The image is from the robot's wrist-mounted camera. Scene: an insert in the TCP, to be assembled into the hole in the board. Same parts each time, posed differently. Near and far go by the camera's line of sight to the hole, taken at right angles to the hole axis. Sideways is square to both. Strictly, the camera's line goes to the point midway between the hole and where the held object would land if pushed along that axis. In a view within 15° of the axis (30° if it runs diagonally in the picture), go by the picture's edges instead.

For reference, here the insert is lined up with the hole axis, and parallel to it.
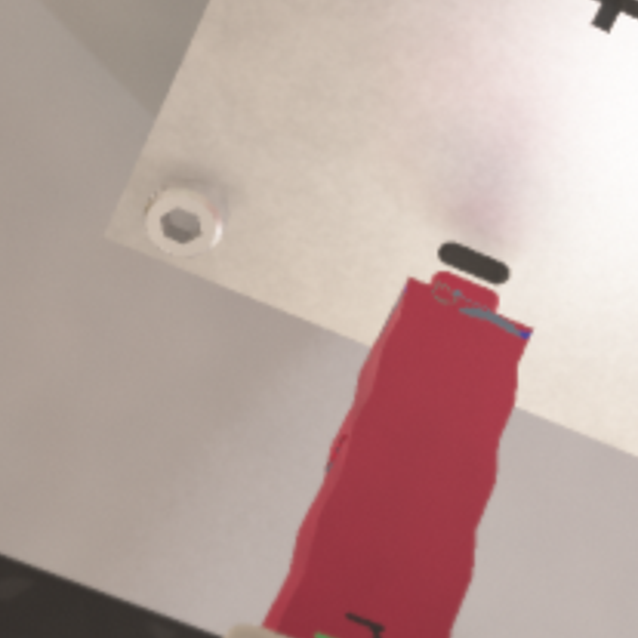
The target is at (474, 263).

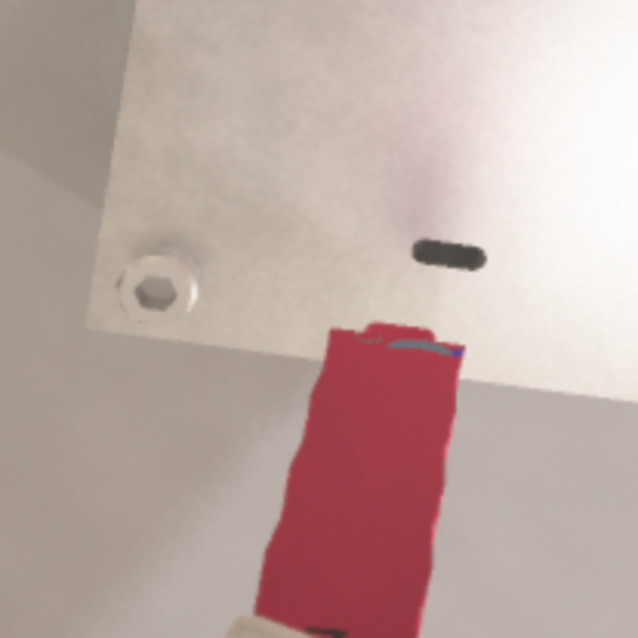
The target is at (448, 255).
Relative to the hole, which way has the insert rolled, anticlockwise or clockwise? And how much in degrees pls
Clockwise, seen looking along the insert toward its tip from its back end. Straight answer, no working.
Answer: 0°
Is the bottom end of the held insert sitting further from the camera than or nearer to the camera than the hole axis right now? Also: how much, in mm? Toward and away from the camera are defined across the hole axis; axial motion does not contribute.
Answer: 4 mm further
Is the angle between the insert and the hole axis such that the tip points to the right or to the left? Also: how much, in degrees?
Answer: 0°
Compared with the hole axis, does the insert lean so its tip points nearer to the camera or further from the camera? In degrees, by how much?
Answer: 0°

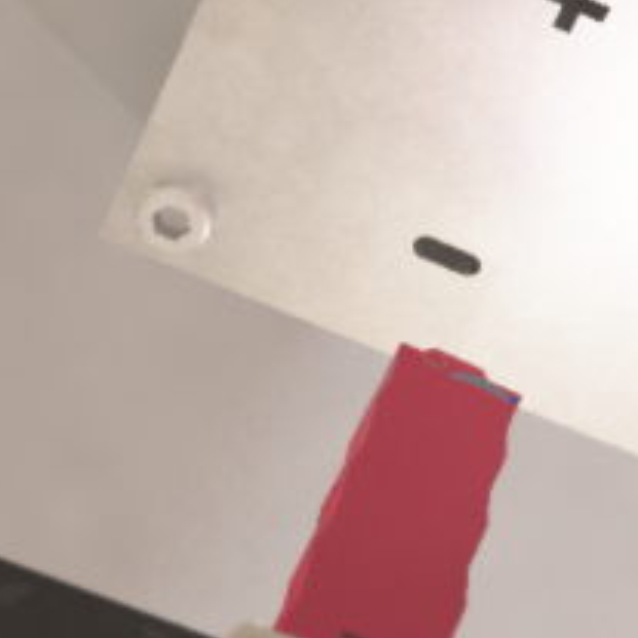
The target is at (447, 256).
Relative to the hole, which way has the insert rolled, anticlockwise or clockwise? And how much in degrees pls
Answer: 1° clockwise
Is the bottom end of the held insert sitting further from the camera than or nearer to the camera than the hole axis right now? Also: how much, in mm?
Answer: 2 mm further
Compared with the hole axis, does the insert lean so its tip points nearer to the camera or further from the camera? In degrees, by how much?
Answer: 6° further

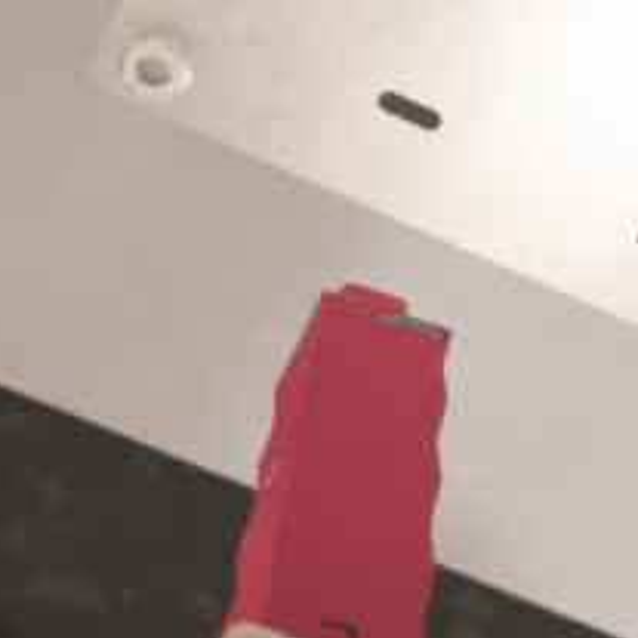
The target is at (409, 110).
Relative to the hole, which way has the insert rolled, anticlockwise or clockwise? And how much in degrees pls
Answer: 0°
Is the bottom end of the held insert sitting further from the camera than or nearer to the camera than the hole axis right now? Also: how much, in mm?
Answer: 1 mm further
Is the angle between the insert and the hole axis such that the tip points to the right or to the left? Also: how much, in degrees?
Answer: 9° left
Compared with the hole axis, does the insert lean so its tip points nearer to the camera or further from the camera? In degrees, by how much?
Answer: 5° further

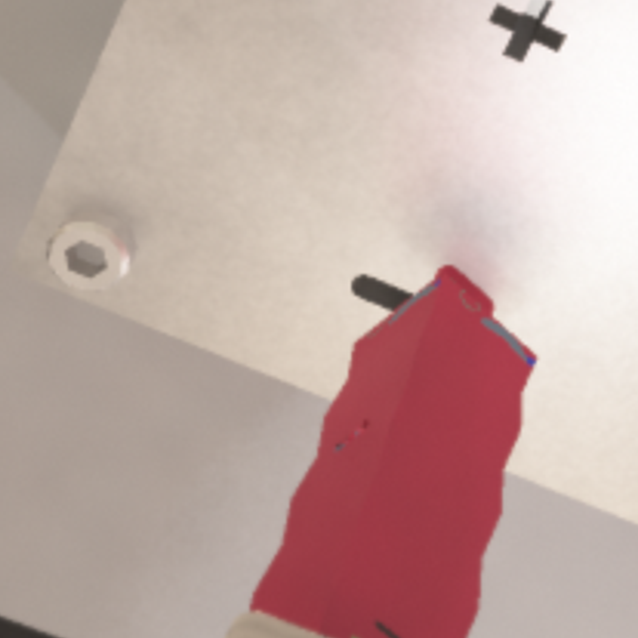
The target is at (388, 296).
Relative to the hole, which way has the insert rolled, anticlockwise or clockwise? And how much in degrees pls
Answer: 21° clockwise
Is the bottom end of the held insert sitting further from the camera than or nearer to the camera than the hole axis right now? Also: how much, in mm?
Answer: 3 mm nearer
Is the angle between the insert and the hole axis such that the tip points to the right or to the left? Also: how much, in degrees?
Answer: 0°
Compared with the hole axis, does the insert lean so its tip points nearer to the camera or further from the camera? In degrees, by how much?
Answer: 0°

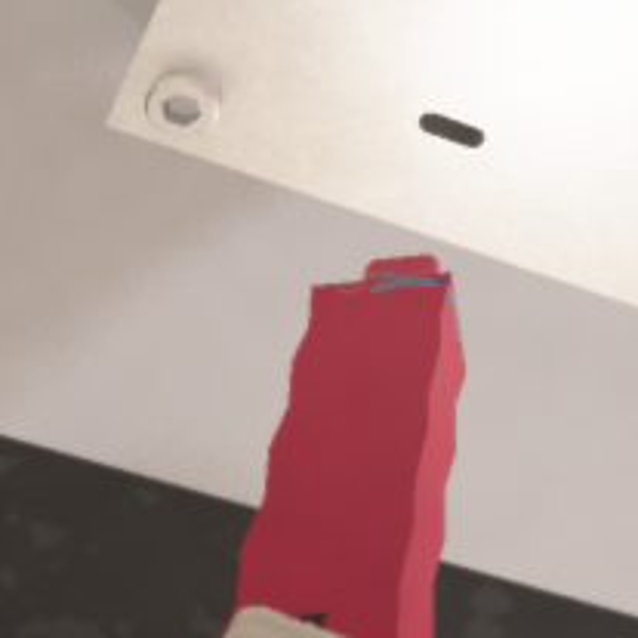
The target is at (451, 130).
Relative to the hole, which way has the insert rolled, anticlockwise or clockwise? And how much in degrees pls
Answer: 30° anticlockwise
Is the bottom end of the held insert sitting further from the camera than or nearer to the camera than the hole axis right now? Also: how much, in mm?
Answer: 1 mm nearer
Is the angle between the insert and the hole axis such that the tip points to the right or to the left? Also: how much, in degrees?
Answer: 0°
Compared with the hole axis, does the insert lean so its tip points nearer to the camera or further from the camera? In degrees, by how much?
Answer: 0°

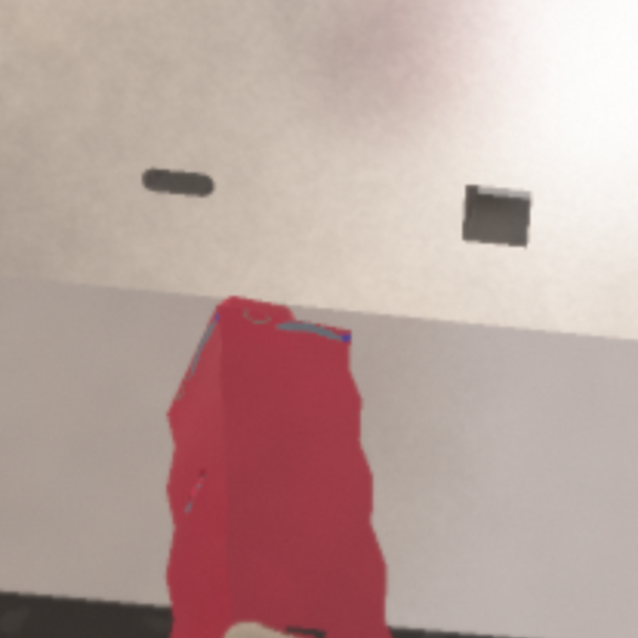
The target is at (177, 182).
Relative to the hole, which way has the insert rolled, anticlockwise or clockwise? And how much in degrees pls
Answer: 20° clockwise
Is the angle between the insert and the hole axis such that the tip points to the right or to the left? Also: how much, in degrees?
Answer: 17° left
